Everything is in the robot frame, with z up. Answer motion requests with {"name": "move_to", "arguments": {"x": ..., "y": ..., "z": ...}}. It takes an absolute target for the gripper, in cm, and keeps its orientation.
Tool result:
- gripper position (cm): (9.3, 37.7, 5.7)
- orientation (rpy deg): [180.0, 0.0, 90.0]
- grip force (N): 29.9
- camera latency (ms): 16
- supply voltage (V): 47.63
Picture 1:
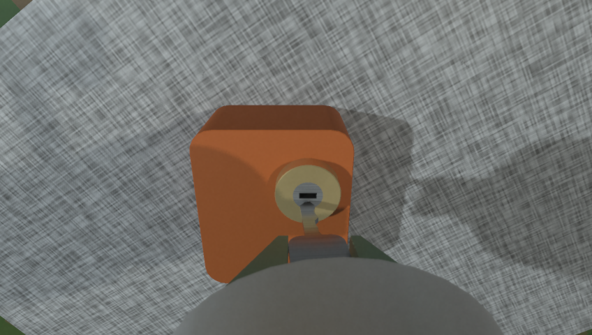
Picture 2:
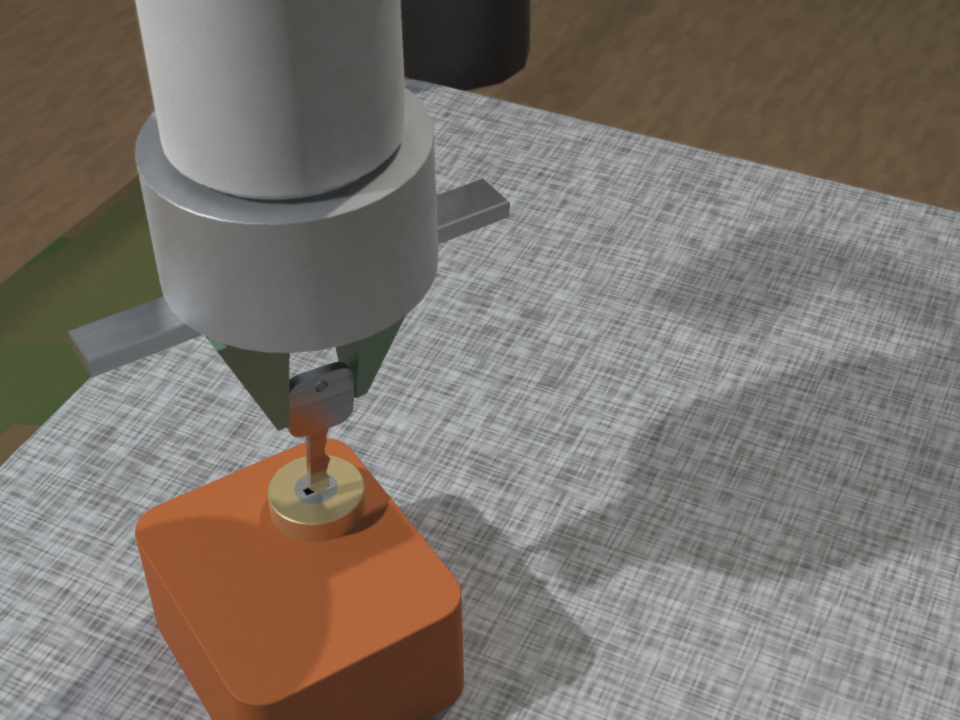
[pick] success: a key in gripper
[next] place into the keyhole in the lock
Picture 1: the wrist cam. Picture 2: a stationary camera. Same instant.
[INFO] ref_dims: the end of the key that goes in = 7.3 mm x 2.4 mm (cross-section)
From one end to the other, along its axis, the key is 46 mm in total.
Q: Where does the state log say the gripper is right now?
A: (9.3, 37.7, 5.7)
